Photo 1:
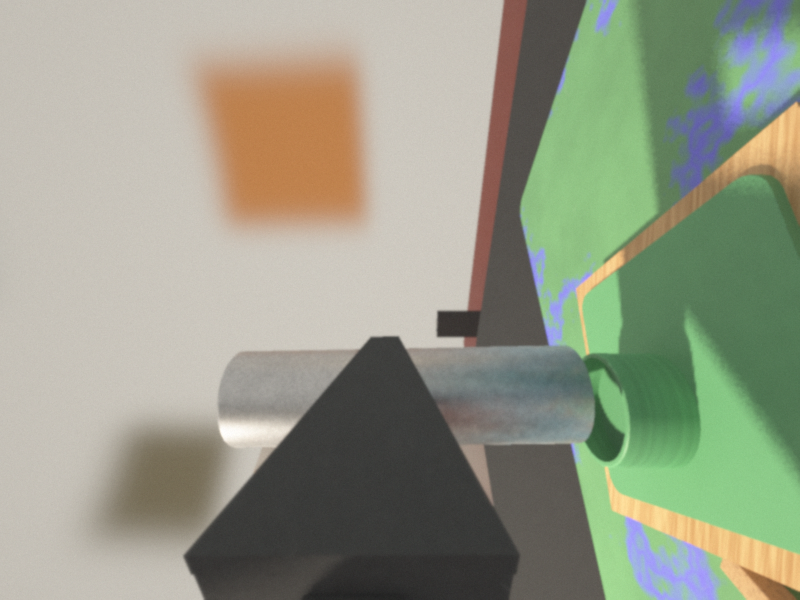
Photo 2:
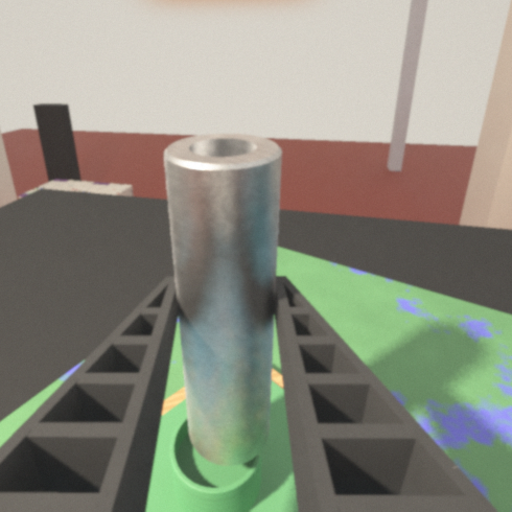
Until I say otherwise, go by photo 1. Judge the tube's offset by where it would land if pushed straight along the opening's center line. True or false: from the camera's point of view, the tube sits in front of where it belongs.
True
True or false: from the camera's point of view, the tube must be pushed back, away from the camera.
True
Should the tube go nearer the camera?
No
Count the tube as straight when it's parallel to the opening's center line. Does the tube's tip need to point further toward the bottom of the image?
Yes
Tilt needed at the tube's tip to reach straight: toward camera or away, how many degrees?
Toward, 2°
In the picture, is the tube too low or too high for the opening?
It's too high in the picture.
